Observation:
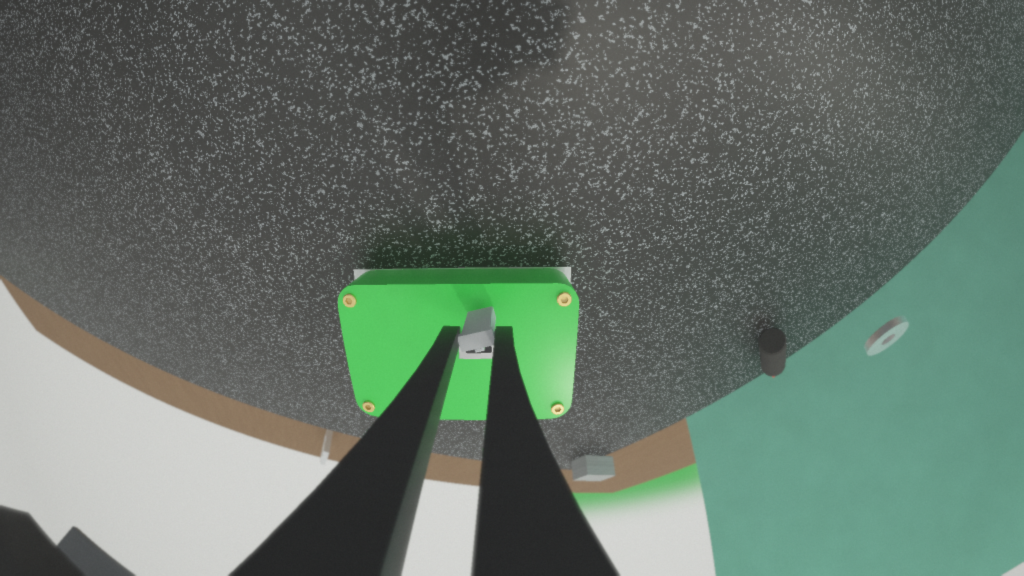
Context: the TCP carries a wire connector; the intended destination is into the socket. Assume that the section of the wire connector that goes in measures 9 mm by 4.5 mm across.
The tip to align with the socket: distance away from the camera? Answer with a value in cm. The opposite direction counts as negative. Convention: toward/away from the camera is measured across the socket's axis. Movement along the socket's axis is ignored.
+1.3
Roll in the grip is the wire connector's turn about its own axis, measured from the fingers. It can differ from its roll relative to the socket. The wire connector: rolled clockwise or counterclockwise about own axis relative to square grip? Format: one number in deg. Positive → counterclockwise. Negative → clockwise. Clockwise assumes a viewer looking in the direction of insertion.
+14
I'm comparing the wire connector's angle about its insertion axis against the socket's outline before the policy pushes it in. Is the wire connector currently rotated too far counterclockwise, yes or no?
Yes.
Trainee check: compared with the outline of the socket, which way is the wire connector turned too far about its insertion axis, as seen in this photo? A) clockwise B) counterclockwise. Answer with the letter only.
B
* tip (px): (481, 314)
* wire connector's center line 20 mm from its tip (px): (476, 340)
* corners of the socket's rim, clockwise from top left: (464, 340), (491, 340), (491, 353), (465, 353)
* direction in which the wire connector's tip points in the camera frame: [0.00, -0.30, 0.95]
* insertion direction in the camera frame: [-0.03, -0.30, 0.95]
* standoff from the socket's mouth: 0.0 cm
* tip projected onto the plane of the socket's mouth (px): (481, 314)
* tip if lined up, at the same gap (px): (478, 347)
